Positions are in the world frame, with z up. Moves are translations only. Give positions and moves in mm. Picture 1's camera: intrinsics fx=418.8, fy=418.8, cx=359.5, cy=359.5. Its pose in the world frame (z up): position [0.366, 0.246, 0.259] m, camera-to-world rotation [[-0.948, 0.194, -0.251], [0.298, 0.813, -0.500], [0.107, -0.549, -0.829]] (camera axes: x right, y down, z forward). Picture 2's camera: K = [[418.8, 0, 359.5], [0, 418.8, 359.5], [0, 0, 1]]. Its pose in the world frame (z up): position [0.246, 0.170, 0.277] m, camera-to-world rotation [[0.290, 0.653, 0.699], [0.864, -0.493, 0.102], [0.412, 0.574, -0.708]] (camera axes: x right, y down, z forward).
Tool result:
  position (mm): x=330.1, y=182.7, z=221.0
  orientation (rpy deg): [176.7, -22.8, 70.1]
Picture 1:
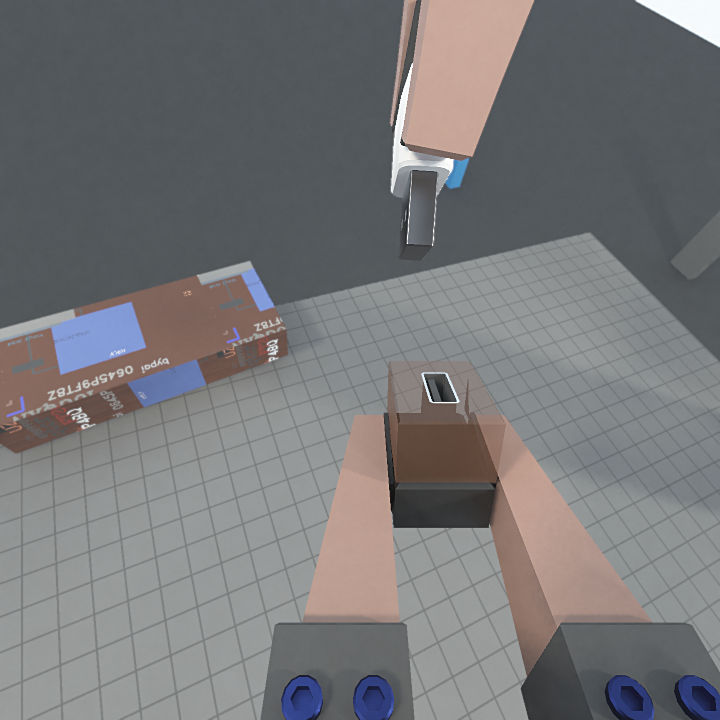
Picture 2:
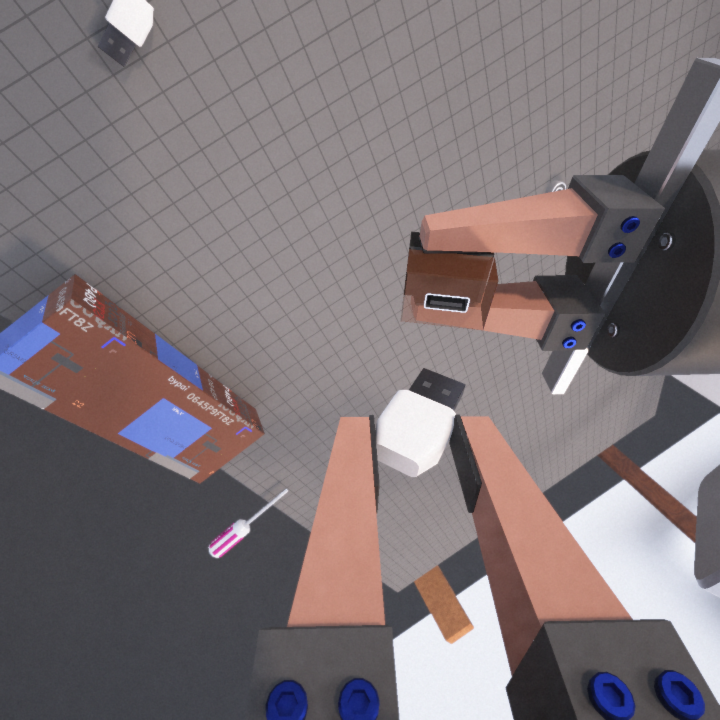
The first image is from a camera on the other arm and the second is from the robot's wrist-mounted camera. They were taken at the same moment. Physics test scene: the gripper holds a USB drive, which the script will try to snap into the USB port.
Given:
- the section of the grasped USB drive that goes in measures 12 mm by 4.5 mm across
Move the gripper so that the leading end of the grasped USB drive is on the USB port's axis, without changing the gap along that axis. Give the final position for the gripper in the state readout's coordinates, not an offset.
x=324.1, y=184.5, z=221.6

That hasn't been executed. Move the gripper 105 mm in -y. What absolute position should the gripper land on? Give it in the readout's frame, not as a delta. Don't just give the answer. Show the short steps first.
Now at x=330.1, y=182.7, z=221.0
Move by x=0.0, y=-105.0, z=0.0
x: 330.1 + 0.0 = 330.1
y: 182.7 - 105.0 = 77.7
z: 221.0 + 0.0 = 221.0
Final answer: x=330.1, y=77.7, z=221.0
